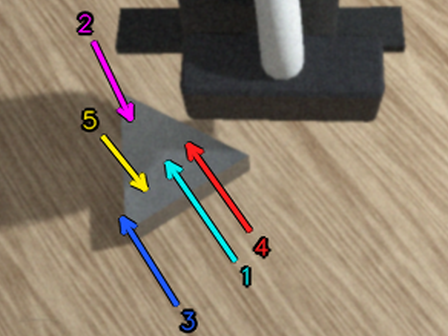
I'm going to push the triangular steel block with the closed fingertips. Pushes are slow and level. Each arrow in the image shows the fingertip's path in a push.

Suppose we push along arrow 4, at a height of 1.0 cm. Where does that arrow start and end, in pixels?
From (249, 230) to (188, 145)

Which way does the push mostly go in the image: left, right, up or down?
up

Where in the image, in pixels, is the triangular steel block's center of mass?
(167, 164)

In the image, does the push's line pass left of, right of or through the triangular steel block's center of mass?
Right of it

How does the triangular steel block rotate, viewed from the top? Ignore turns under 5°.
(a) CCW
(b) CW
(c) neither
a
